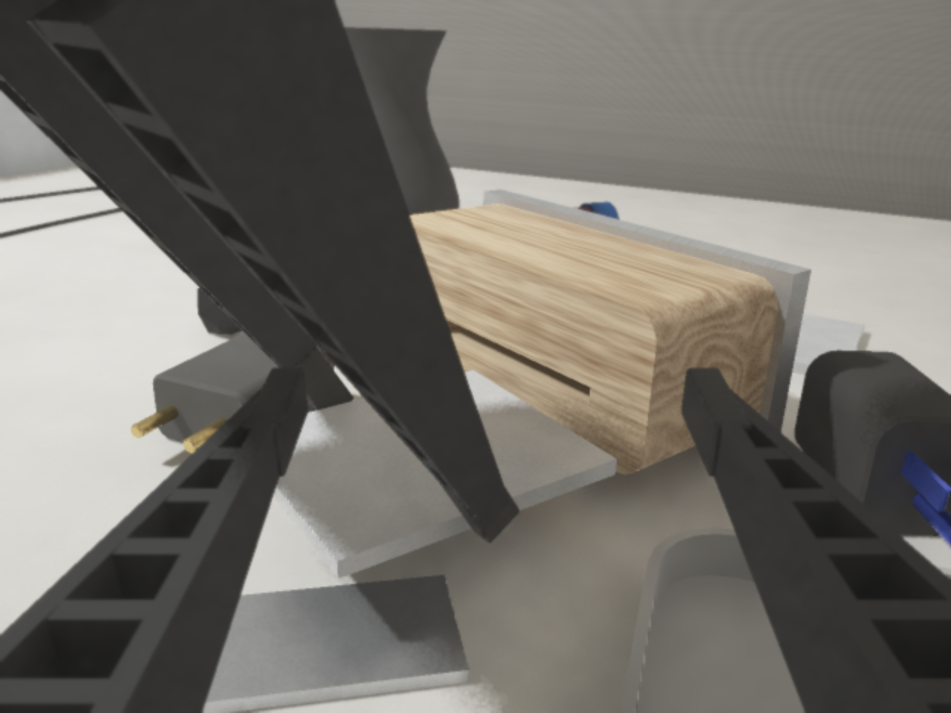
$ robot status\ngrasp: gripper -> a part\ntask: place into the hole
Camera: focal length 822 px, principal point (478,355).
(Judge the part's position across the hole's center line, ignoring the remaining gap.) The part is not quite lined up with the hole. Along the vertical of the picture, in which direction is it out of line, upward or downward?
Downward

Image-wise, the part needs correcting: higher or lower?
Higher

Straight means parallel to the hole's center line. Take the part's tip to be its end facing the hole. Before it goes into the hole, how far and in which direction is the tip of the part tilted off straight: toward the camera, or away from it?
4.7° toward the camera

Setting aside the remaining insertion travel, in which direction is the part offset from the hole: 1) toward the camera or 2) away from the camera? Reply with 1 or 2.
1
